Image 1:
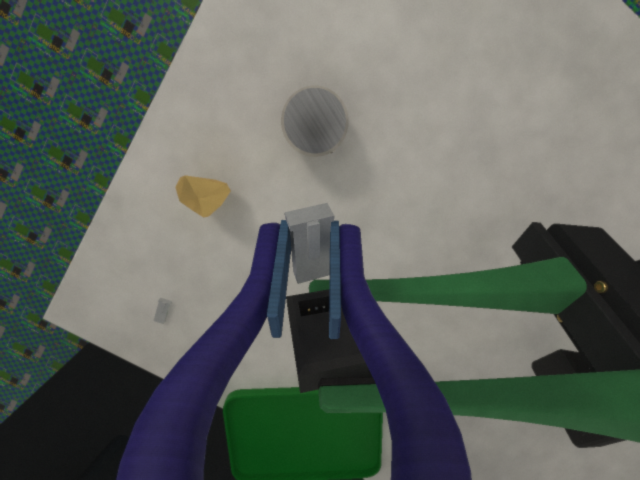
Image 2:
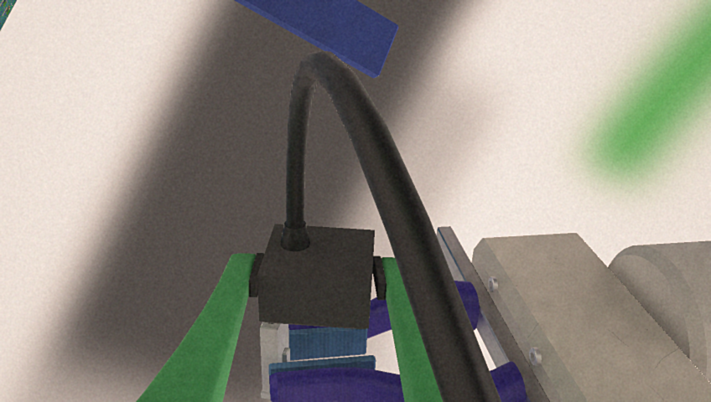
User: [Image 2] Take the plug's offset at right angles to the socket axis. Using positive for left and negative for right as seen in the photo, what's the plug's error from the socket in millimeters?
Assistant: +6 mm
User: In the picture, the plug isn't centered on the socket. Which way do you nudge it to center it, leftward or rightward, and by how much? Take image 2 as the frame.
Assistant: Rightward, 6 mm
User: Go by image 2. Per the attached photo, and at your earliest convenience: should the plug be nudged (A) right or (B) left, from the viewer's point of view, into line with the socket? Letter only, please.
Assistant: A
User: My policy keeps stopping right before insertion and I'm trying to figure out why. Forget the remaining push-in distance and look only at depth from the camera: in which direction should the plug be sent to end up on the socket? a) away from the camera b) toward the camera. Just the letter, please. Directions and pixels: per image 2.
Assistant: b
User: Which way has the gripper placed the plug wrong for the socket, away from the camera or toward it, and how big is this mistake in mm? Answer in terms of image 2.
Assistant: Away from the camera, 1 mm.
